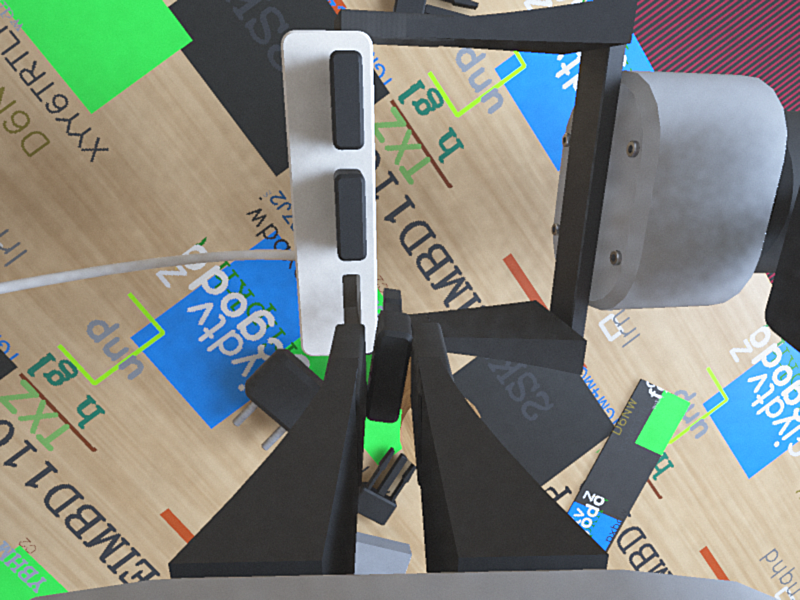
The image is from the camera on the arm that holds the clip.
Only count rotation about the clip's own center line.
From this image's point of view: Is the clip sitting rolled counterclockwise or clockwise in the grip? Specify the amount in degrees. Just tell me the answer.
clockwise, 9 deg
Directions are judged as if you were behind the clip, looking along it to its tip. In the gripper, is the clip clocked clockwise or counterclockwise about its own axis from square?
clockwise
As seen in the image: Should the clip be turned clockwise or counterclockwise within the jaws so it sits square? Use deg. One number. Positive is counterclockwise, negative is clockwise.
9
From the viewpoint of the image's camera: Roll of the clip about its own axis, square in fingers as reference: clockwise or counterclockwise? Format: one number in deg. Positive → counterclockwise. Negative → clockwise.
-9
